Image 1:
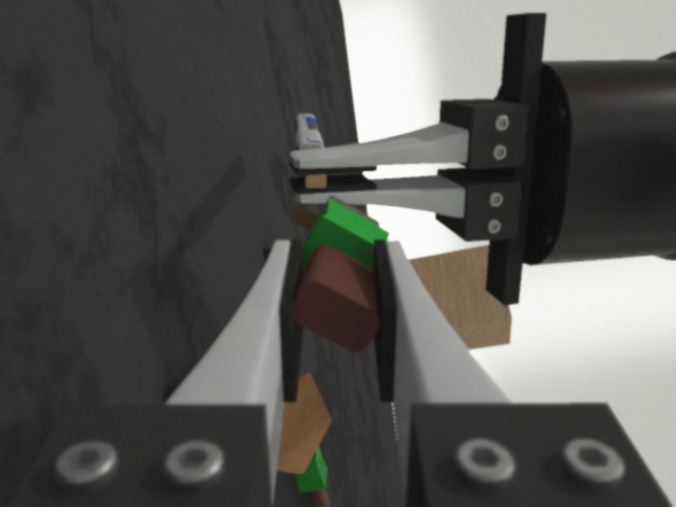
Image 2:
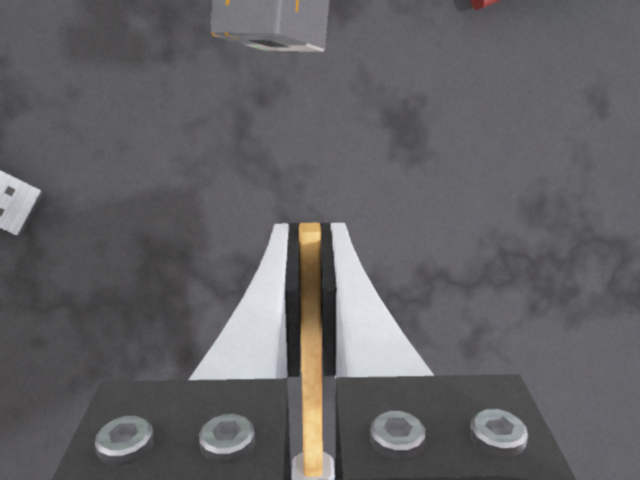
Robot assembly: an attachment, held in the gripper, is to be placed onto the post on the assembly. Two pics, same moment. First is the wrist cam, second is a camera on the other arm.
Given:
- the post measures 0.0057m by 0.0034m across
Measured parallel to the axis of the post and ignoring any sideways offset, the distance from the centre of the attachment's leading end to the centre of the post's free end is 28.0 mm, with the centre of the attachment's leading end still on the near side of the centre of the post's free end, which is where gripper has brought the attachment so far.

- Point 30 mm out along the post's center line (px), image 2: (307, 30)
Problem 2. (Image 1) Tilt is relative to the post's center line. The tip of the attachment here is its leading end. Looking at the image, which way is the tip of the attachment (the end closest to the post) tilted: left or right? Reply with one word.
right
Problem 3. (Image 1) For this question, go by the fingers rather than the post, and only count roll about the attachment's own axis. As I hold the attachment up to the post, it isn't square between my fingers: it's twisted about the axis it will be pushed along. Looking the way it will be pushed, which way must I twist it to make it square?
Counterclockwise
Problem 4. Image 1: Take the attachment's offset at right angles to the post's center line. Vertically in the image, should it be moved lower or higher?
Higher
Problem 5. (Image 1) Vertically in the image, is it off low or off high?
Low
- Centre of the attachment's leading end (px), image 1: (344, 228)
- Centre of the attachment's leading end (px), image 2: (269, 43)
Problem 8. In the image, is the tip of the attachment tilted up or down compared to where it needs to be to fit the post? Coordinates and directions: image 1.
down
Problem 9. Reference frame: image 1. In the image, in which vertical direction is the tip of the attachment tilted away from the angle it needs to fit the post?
Down
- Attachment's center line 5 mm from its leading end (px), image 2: (272, 5)
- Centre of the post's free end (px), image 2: (309, 227)
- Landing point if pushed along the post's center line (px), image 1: (336, 200)
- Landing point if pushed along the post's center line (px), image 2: (275, 237)
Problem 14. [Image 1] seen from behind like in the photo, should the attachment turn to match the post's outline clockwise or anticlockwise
anticlockwise
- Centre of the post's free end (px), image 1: (316, 181)
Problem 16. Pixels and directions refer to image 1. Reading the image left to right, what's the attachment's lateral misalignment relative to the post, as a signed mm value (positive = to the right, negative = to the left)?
+5 mm
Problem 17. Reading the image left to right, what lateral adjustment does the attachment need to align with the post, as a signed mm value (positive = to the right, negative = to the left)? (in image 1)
-5 mm
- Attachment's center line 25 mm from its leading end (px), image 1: (342, 251)
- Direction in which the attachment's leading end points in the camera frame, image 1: [0.03, -0.22, 0.97]
